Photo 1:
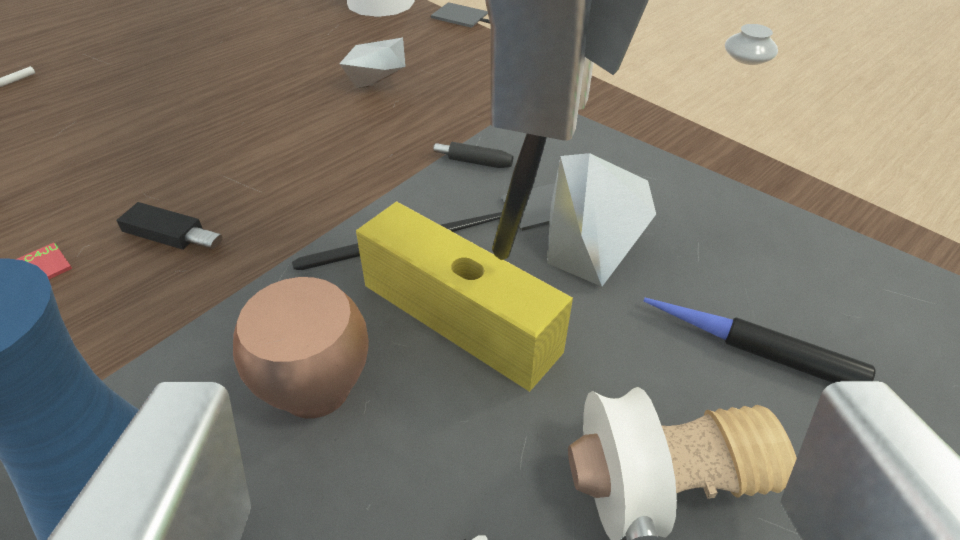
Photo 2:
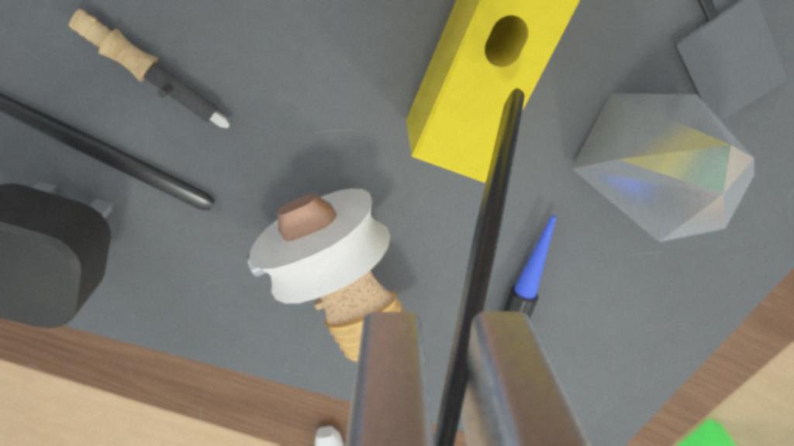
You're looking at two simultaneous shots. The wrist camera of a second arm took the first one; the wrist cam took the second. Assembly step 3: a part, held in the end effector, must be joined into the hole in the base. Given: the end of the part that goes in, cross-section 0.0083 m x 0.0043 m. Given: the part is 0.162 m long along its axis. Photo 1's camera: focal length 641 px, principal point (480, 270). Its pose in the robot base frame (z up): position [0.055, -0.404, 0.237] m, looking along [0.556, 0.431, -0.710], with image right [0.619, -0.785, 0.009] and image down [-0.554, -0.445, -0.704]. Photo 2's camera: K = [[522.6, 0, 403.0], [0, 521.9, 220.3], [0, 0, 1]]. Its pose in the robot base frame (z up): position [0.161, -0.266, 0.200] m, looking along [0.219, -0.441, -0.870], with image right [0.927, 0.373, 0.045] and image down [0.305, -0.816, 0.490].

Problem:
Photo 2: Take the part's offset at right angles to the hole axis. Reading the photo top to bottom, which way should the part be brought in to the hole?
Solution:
Toward the top
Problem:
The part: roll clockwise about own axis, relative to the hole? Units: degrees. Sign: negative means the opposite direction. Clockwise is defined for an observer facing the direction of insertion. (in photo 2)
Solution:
-1.8
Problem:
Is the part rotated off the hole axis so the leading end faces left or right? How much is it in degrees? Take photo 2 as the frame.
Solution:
right, 17.0°
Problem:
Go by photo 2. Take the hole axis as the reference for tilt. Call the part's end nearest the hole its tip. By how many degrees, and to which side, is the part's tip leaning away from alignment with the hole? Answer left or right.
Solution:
17.0 degrees, right
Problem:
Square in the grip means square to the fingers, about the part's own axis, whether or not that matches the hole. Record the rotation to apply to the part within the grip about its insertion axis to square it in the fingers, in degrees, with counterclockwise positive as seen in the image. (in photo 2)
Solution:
+16.3°
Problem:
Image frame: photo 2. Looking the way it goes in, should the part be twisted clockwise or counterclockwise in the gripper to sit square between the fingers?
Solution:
It should be twisted counterclockwise in the gripper.
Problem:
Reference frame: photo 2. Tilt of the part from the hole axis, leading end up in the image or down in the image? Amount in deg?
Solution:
up, 11.1°
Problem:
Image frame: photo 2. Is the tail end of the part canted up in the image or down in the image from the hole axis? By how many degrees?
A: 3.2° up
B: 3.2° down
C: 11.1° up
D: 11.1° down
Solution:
D
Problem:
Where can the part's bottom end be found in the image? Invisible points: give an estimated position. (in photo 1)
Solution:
(499, 255)
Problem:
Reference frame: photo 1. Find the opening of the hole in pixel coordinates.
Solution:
(467, 268)
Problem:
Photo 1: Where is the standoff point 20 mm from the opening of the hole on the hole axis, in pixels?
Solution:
(467, 234)
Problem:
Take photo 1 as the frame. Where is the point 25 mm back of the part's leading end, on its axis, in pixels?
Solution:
(508, 227)
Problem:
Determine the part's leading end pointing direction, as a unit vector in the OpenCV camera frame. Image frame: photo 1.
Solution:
[-0.11, 0.42, 0.90]
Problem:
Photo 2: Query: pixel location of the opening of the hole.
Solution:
(506, 41)
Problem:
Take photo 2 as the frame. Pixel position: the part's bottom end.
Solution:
(515, 95)
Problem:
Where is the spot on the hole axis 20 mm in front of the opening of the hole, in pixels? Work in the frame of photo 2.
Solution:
(522, 56)
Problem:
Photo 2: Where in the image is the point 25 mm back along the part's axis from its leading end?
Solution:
(506, 139)
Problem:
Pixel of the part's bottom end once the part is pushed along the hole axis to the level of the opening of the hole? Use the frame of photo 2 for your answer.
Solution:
(508, 86)
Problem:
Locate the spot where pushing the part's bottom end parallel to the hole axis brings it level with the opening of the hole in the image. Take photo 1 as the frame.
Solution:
(498, 272)
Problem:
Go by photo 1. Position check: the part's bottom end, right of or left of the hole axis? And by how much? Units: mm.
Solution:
right, 13.5 mm
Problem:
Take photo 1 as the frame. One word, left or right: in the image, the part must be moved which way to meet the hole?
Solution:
left
